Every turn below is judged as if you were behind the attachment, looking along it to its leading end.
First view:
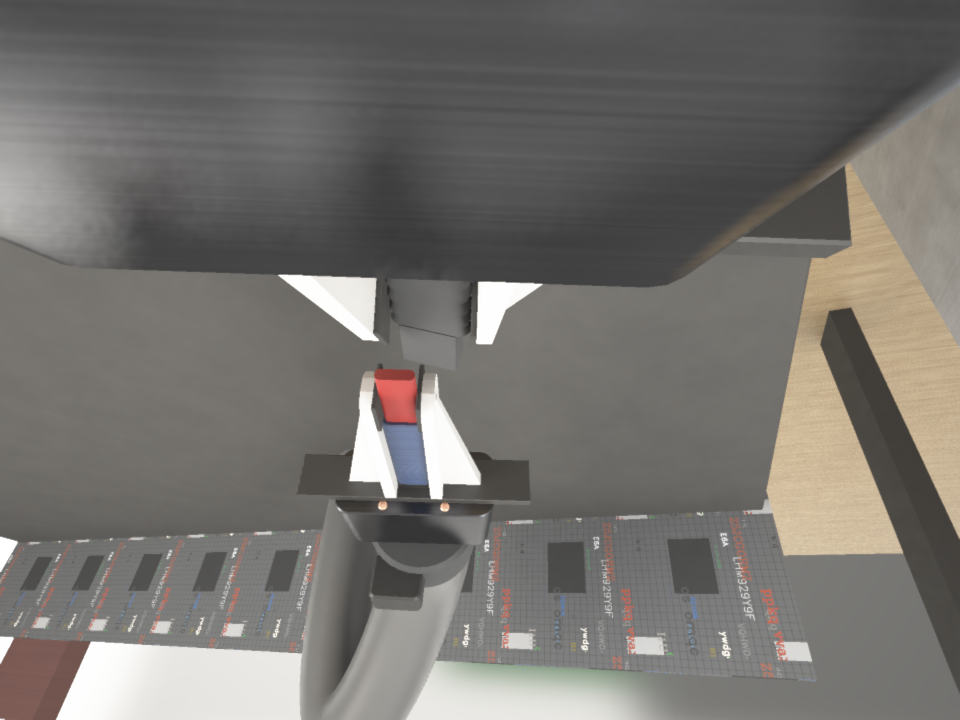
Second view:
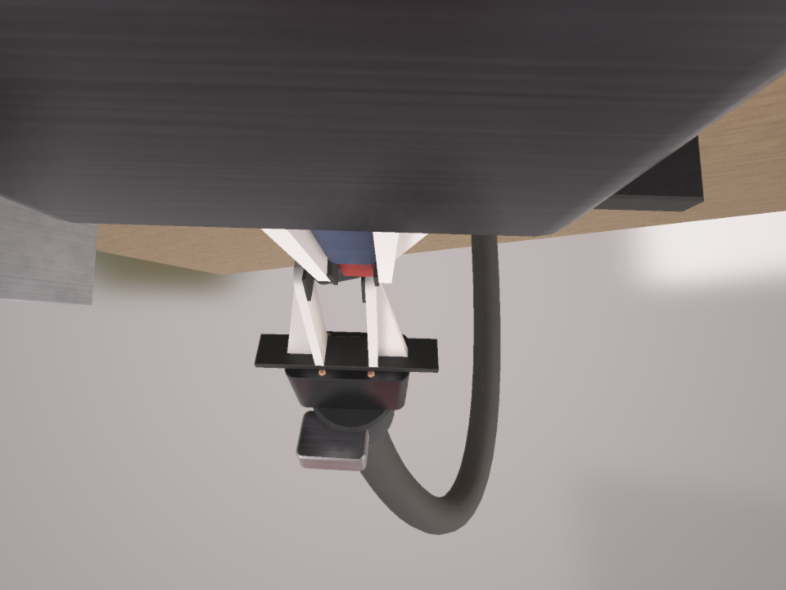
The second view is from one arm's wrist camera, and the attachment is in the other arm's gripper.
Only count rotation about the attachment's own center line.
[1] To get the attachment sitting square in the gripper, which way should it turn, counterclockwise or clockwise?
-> Counterclockwise

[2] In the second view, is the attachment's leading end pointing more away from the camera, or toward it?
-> Toward

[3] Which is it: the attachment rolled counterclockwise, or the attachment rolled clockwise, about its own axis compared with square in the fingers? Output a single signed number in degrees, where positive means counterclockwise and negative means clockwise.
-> -13.2
